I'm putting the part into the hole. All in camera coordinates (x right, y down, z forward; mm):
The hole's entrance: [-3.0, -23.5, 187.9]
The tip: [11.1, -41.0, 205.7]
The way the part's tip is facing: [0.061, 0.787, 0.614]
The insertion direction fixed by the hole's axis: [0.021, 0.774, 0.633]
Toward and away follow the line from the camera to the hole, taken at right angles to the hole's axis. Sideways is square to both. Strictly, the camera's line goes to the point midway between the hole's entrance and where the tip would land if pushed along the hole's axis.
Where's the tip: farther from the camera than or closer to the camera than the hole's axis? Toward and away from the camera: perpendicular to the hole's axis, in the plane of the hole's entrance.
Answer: Farther
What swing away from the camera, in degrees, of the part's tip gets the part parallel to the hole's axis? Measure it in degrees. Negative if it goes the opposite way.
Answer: 1
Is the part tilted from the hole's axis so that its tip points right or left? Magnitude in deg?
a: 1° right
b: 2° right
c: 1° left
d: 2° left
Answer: b
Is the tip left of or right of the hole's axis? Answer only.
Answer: Right
